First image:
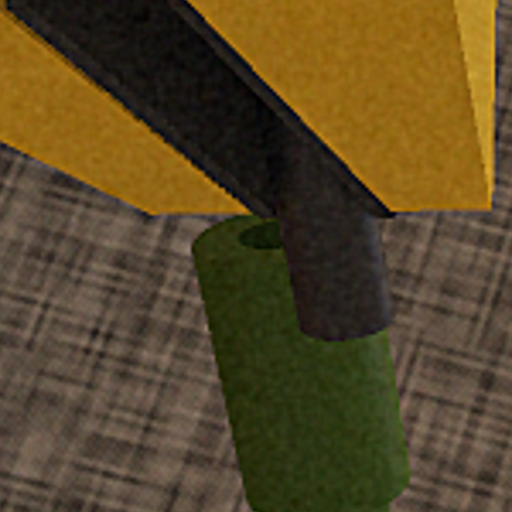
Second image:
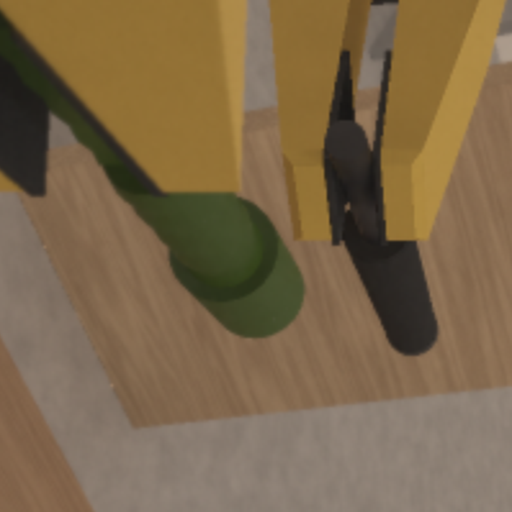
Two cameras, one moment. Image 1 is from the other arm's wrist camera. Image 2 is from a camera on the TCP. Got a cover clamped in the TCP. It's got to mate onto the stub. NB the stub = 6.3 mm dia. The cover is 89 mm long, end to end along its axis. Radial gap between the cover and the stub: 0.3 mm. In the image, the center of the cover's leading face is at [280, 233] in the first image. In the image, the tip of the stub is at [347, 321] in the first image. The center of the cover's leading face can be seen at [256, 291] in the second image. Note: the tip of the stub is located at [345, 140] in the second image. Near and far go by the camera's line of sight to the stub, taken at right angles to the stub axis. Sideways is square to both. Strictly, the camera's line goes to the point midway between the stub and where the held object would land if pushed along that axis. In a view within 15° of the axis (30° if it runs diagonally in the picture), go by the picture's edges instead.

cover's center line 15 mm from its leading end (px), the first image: [313, 401]
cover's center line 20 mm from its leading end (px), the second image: [227, 254]
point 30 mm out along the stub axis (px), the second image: [317, 58]
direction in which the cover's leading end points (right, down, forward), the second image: [0.03, 0.16, 0.99]
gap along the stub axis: 3.0 mm
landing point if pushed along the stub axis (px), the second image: [260, 296]
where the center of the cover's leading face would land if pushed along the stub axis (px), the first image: [274, 198]
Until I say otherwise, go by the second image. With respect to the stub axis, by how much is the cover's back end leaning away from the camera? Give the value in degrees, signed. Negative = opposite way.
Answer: 1
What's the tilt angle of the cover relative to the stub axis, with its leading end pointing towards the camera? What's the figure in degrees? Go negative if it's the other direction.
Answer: 1
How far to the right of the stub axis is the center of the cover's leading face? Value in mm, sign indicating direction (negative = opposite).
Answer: -21.9
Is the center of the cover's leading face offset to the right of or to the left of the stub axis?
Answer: left
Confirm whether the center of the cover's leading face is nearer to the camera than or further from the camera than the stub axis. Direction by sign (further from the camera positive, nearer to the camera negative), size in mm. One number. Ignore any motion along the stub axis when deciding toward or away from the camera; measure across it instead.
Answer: -15.1
